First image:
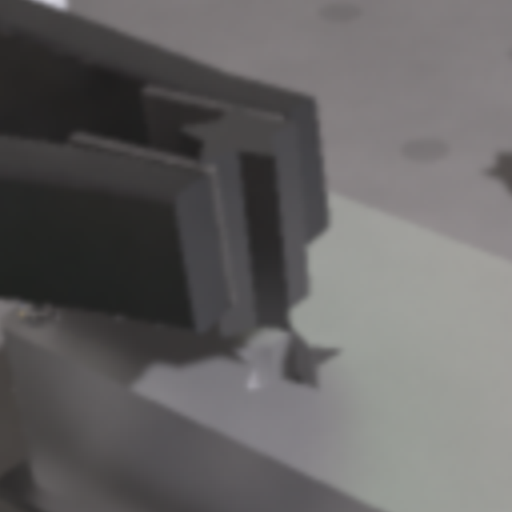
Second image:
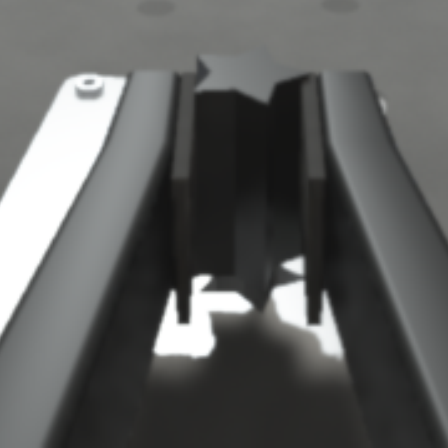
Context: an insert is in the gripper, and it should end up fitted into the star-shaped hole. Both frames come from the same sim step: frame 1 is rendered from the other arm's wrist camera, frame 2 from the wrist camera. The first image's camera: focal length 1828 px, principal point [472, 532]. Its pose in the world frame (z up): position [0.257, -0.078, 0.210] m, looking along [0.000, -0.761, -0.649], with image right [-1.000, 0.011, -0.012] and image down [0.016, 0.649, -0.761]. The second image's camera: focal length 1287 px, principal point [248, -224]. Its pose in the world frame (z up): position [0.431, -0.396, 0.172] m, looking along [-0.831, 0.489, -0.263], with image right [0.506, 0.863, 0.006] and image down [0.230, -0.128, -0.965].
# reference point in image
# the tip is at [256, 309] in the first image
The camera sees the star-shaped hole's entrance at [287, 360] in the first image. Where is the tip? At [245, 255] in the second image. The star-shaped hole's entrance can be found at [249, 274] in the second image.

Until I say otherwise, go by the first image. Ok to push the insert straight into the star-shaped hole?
Not yet. Roll the insert 7.0 degrees clockwise, as seen from its upper end. Move the insert 4.0 mm to the right and 4.0 mm toward the viewer. Then slide it straight in.
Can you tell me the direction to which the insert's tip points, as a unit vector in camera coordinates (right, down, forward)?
[0.01, 0.76, 0.65]
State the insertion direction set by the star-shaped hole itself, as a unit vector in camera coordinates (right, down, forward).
[0.01, 0.76, 0.65]
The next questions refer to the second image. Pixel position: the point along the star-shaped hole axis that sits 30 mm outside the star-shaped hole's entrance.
[251, 97]
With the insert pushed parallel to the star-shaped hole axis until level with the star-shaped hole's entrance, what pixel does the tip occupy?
[245, 298]
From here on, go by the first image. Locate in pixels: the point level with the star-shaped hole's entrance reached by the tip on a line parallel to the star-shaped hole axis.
[260, 348]
